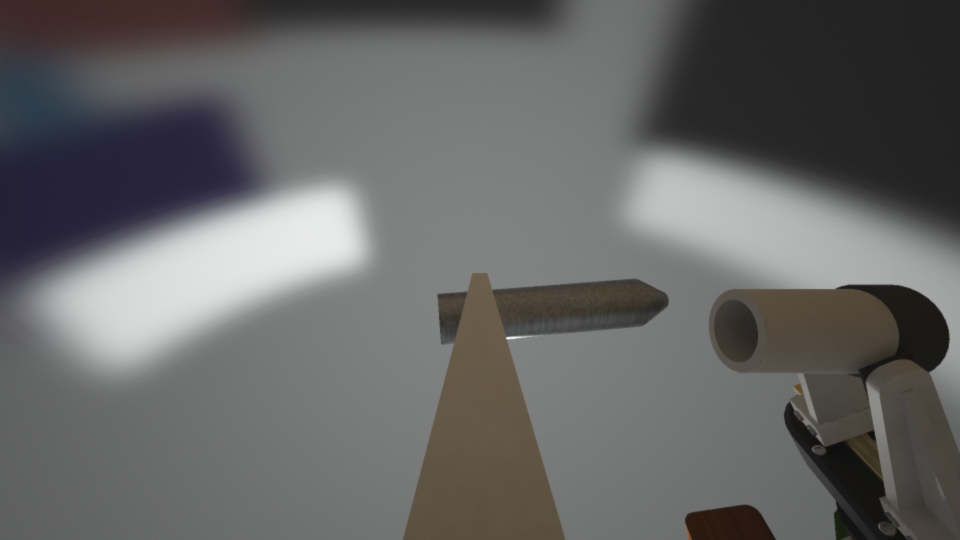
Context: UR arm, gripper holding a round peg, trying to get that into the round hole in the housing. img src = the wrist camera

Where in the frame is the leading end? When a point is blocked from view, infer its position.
(663, 300)
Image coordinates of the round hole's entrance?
(734, 330)
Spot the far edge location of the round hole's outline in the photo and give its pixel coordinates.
(714, 329)
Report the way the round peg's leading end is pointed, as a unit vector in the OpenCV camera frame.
[0.99, -0.07, 0.11]
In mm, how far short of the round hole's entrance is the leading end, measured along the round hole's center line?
16.7 mm
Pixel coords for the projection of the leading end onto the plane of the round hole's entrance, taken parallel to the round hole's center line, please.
(711, 300)
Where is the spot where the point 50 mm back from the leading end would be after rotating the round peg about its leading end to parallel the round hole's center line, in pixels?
(519, 300)
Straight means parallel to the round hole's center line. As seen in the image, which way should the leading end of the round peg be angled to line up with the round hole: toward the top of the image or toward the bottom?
bottom
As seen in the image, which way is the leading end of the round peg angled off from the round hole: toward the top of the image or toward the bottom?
top
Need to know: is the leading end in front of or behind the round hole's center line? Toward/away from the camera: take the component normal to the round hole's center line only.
Behind
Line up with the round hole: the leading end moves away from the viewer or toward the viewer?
Toward
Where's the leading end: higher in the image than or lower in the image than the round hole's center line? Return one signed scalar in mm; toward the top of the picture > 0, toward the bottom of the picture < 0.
10.0
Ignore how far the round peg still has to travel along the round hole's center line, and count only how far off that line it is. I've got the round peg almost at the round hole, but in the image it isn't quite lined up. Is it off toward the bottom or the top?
top
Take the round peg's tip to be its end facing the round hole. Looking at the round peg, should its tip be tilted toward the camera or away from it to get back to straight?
toward
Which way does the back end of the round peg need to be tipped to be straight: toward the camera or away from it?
The back end needs to be tipped away from the camera.
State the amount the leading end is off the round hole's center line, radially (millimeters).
14.2 mm
